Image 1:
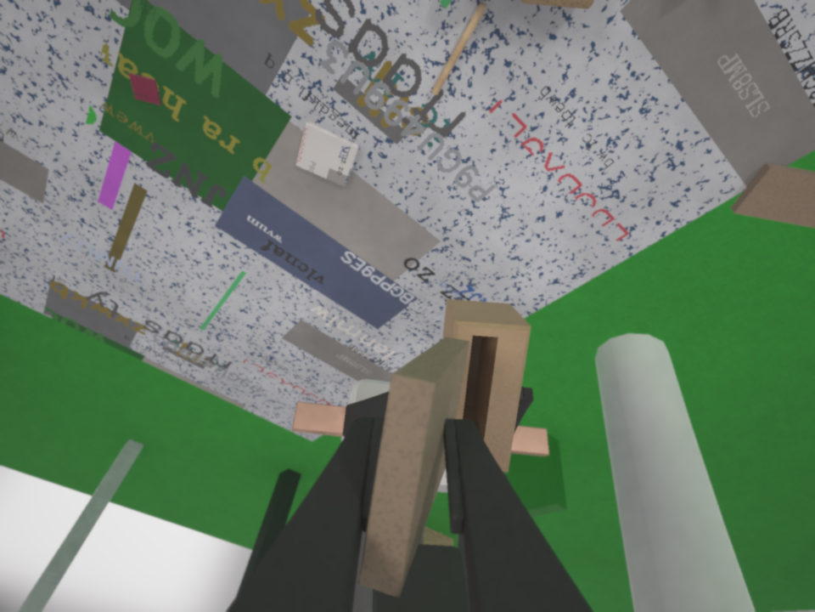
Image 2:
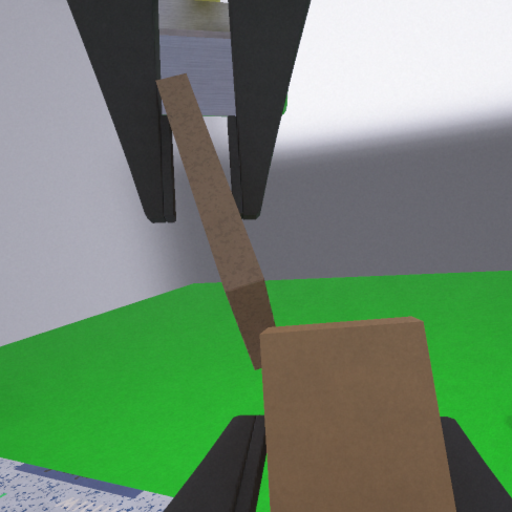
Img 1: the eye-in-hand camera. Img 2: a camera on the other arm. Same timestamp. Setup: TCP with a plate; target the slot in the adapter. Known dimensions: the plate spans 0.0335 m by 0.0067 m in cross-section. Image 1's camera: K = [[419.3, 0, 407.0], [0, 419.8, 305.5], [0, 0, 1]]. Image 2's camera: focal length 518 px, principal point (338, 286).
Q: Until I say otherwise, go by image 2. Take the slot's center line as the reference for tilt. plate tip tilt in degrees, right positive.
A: 15

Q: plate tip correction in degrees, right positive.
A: -15

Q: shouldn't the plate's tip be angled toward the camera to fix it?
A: no

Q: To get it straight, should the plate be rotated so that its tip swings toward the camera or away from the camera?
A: Away from the camera

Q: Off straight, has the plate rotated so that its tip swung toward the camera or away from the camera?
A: Toward the camera

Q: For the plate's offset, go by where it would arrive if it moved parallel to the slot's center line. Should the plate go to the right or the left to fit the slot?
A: It should go to the right.

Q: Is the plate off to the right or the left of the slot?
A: It's off to the left.
